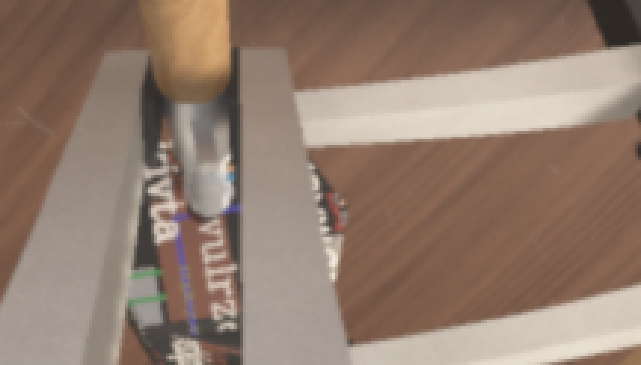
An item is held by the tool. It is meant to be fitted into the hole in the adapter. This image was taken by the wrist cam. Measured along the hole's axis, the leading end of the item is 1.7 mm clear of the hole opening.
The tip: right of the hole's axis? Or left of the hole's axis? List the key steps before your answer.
Tip at x=209, y=203, hole at x=203, y=204
Gap along the axis ≈ 1.7 mm
Pushed straight in, it lands at x=210, y=206
Its miss has a component of 6.4 px right
Scale that way ≈ 5.45 px/mm
Offset = 6.4 / 5.45 = 1.2 mm
Answer: Right
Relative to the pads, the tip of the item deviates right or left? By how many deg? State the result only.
Right, 1 degree
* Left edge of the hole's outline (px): x=185, y=206
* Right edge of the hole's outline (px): x=221, y=202
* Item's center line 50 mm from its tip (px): x=192, y=68
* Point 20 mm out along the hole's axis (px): x=198, y=160
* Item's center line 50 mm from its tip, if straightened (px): x=196, y=68
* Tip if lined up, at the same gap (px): x=203, y=201
